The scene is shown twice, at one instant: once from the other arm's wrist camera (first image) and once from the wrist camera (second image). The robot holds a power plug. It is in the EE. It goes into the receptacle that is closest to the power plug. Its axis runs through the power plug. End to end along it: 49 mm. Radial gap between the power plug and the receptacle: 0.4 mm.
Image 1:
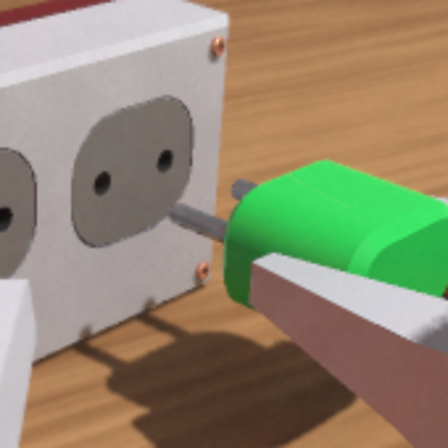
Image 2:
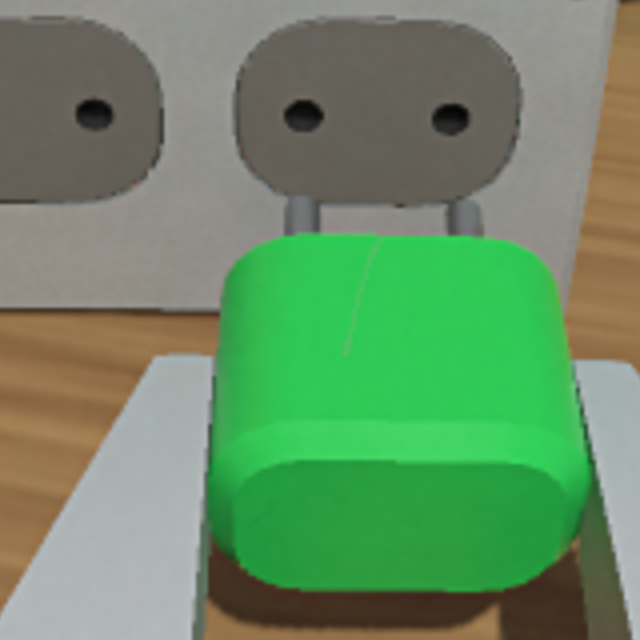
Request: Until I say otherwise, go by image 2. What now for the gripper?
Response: It's lined up and straight, so slide it straight in.
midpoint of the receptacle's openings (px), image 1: (134,172)
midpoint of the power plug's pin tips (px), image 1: (206,199)
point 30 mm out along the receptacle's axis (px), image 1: (248,216)
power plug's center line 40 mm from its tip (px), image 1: (370,264)
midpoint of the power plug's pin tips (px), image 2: (382,208)
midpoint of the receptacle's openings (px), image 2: (377,117)
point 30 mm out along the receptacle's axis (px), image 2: (386,267)
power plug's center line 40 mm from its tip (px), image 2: (396,461)
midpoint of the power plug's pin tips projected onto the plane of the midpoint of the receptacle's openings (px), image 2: (377,117)
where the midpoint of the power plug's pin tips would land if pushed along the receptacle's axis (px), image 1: (134,172)
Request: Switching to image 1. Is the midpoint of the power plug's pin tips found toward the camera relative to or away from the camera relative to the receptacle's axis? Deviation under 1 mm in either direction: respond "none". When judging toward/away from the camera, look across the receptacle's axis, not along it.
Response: none
